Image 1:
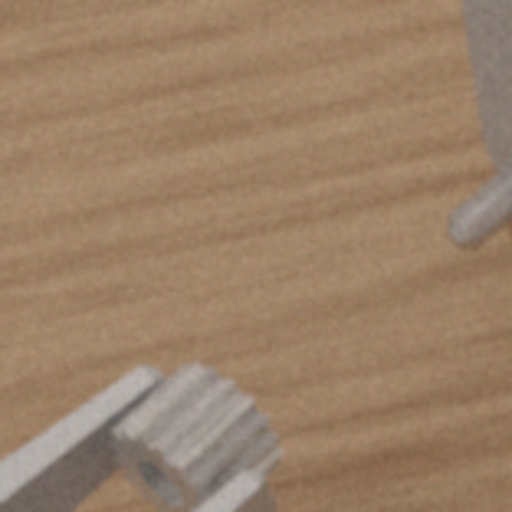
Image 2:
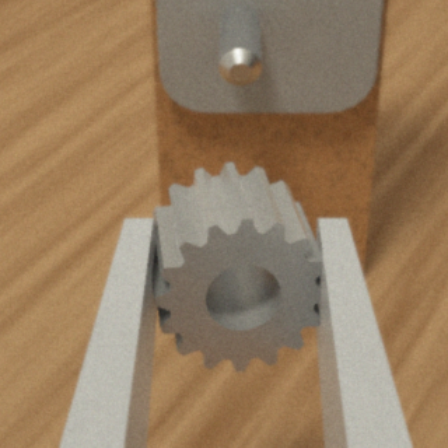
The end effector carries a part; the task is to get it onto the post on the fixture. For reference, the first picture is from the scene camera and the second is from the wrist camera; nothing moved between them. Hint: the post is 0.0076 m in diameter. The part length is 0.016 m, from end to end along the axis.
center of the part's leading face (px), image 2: (226, 234)
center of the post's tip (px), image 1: (453, 241)
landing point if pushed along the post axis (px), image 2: (228, 63)
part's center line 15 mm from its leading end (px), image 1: (164, 478)
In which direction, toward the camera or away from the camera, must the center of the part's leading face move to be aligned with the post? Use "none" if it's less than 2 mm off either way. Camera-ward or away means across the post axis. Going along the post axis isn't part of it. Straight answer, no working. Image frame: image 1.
none
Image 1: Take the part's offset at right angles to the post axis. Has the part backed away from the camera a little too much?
No
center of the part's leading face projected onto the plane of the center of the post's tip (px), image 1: (444, 228)
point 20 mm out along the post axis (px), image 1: (362, 321)
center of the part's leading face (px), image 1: (231, 414)
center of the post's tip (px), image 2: (240, 72)
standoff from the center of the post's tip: 46 mm
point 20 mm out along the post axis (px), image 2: (240, 138)
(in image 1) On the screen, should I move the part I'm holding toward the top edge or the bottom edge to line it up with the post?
bottom
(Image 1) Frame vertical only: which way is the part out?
Toward the top
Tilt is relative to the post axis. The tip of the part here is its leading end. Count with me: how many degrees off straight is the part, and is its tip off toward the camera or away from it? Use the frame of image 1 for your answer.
14 degrees, away from the camera.
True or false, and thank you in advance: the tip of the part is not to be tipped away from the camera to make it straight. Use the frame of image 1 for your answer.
True
